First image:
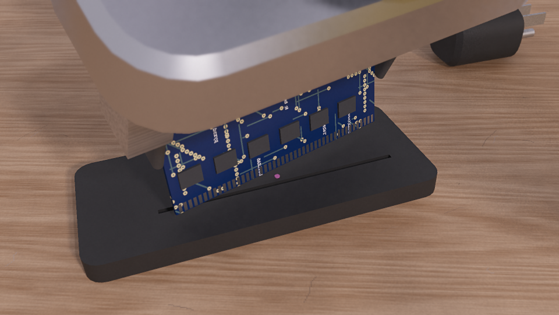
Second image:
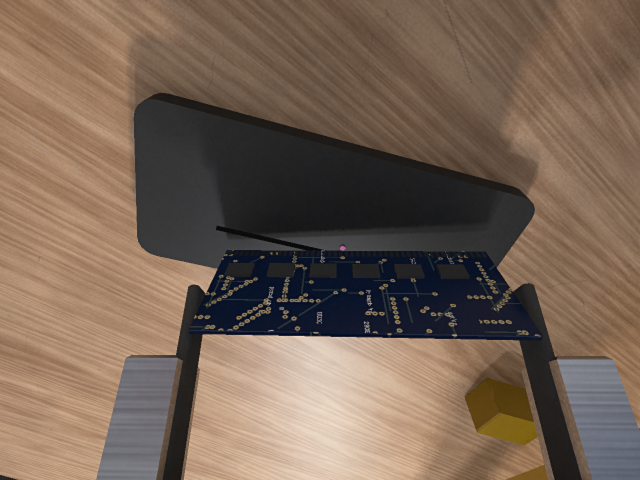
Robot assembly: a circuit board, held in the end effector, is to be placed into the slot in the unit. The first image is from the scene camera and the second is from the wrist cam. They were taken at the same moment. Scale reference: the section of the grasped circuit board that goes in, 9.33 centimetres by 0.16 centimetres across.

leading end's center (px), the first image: x=283, y=163
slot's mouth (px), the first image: x=280, y=182
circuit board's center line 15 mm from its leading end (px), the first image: x=280, y=130
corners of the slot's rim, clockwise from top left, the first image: x=162, y=208, x=384, y=155, x=387, y=158, x=163, y=212
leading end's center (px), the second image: x=353, y=252
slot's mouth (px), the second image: x=339, y=255
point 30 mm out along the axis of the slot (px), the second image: x=343, y=312
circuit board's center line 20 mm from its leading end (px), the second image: x=356, y=286
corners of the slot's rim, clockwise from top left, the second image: x=221, y=226, x=449, y=278, x=446, y=282, x=221, y=231
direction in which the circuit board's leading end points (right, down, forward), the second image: [0.05, -0.52, 0.85]
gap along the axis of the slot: 4 mm
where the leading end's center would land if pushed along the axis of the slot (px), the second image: x=352, y=245
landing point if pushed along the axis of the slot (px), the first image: x=283, y=171

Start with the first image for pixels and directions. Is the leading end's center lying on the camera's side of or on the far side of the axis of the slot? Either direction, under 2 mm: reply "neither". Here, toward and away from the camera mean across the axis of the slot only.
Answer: far side

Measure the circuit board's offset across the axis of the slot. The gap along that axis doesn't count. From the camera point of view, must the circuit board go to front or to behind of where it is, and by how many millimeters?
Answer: To front, 6 mm

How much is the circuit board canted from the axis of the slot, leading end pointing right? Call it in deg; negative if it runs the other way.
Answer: 3

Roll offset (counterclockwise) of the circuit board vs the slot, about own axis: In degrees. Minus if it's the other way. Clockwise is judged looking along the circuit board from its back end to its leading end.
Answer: 16

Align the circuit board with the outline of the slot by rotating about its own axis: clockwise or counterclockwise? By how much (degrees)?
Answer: 16 degrees clockwise

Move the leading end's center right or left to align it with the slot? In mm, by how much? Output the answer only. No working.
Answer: 2 mm left

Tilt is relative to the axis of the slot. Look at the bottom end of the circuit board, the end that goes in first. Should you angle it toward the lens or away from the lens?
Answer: away

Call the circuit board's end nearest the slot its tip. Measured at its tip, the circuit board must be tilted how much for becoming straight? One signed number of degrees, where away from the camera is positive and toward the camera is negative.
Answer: +2°

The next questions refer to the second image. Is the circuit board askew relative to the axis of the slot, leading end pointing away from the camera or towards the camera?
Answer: away

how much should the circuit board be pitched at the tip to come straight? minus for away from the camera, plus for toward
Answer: +4°
